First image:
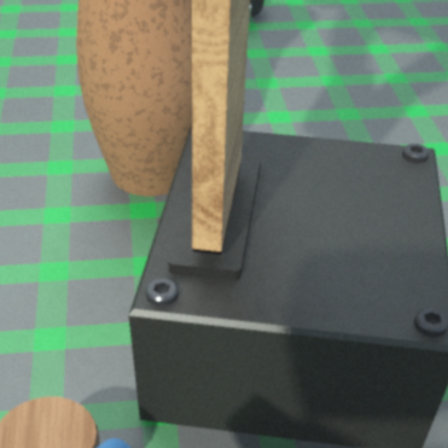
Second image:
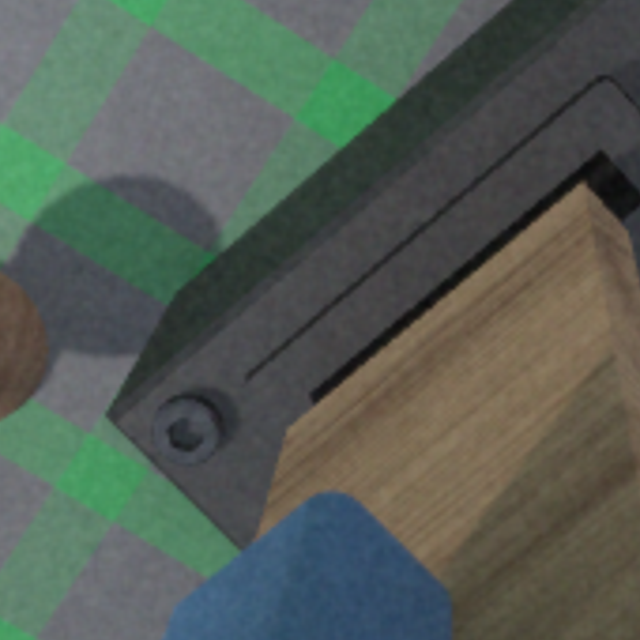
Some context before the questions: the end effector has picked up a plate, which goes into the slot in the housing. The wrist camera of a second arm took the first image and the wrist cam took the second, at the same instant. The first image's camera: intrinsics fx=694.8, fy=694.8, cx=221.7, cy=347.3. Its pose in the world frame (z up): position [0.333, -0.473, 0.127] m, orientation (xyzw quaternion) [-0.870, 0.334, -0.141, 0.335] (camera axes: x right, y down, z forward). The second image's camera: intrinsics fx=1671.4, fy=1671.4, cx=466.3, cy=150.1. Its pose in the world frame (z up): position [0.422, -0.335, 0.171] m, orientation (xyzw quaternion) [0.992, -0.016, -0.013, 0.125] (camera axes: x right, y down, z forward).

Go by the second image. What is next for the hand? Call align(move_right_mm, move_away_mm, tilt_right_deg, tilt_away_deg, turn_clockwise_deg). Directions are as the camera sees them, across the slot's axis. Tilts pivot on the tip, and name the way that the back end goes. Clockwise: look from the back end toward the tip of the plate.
align(1.5, -2.0, 0, 0, 0)
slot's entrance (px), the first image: (218, 204)
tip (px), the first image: (218, 201)
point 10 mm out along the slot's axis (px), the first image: (219, 164)
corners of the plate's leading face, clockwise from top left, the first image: (216, 157), (241, 160), (221, 252), (192, 249)
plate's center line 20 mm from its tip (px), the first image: (221, 114)
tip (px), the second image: (454, 330)
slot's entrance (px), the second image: (474, 299)
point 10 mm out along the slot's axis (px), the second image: (472, 341)
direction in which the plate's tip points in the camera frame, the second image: [0.02, -0.25, 0.97]
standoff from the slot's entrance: 3 mm
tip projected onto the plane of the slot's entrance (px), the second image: (455, 320)
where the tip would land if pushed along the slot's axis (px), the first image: (218, 211)
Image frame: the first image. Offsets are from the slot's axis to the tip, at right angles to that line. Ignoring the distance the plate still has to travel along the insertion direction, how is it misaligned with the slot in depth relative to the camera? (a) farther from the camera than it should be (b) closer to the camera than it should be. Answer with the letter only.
b
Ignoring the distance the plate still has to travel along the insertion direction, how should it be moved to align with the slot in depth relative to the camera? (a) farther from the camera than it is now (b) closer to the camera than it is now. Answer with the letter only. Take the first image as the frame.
a
